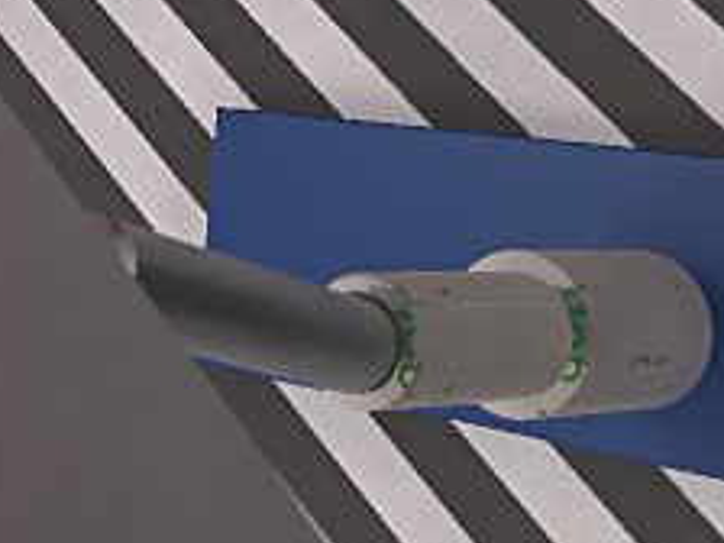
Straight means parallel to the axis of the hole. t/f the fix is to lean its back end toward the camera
false
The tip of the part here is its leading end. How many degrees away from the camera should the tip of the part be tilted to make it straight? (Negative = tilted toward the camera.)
-9°
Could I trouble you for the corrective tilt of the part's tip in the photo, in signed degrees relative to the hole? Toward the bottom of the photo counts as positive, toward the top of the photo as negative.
-10°
